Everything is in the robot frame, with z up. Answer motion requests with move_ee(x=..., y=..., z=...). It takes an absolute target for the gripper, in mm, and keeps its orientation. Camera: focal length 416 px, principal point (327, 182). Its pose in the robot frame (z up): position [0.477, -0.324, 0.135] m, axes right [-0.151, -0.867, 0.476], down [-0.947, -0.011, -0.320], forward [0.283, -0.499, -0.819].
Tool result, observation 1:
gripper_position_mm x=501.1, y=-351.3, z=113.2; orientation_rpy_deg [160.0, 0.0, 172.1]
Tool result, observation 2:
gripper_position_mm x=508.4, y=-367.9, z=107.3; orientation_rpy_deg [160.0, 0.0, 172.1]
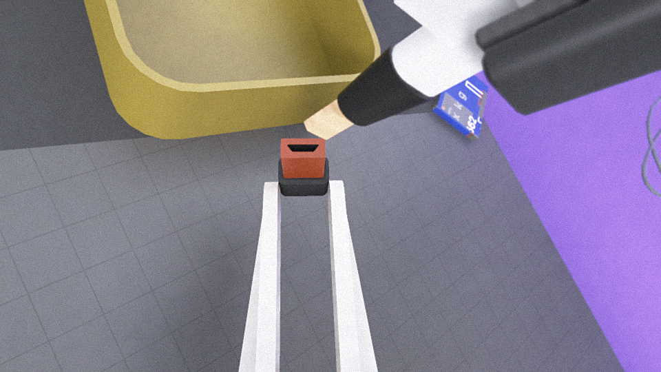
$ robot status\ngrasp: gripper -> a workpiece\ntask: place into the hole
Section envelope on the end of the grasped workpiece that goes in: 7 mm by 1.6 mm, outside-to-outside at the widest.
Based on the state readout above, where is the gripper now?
x=508.4, y=-367.9, z=107.3
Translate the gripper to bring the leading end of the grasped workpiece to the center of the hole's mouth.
move_ee(x=510.7, y=-371.4, z=94.0)
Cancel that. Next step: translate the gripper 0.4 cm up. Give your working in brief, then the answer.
Now at x=508.4, y=-367.9, z=107.3
Move by x=0.0, y=0.0, z=4.0
x: 508.4 + 0.0 = 508.4
y: -367.9 + 0.0 = -367.9
z: 107.3 + 4.0 = 111.3
Answer: move_ee(x=508.4, y=-367.9, z=111.3)
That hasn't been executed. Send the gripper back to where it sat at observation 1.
move_ee(x=501.1, y=-351.3, z=113.2)
